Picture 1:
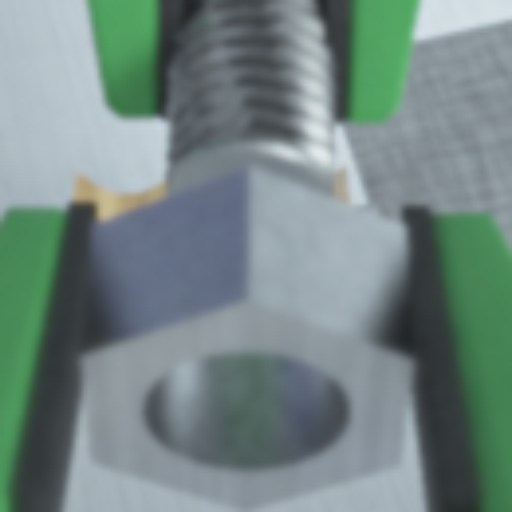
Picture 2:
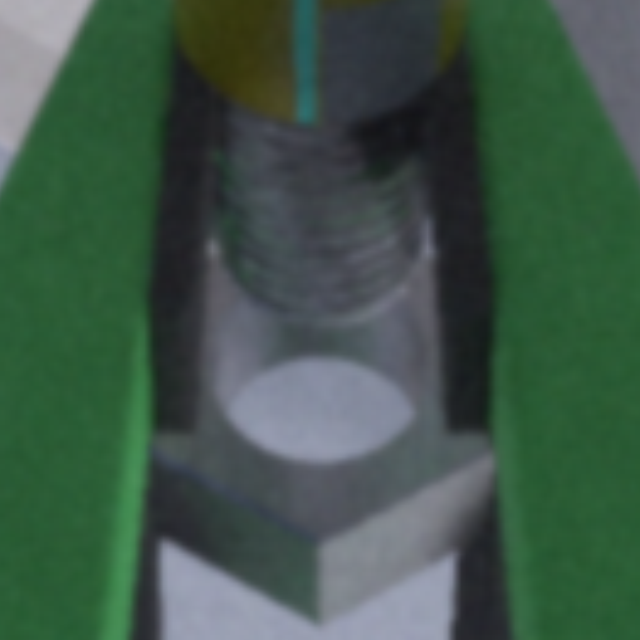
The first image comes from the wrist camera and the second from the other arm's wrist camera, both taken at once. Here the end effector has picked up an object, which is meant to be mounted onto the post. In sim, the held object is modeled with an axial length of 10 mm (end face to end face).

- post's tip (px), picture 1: (250, 200)
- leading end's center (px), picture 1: (249, 277)
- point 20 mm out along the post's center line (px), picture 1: (245, 463)
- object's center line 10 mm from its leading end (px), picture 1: (247, 410)
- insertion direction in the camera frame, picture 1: [-0.01, -0.73, 0.69]
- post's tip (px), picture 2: (320, 235)
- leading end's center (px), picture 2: (320, 361)
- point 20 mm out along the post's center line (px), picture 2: (320, 403)
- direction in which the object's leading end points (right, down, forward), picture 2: [0.00, -0.69, -0.73]
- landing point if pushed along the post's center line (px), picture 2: (320, 286)
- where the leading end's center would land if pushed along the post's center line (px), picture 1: (250, 171)
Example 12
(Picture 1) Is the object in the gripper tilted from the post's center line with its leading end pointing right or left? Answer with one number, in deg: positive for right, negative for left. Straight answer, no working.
0
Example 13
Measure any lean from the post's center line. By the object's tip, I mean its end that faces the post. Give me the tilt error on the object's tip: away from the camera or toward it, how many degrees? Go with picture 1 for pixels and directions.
Away from the camera, 3°
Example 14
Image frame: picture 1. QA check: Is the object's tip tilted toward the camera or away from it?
The tip is tilted 3° away from the camera.
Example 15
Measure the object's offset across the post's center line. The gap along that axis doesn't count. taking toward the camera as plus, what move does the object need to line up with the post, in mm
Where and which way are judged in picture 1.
-3.1 mm
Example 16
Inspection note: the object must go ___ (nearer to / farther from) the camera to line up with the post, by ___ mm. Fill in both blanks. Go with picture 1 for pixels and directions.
Farther from, 3.1 mm
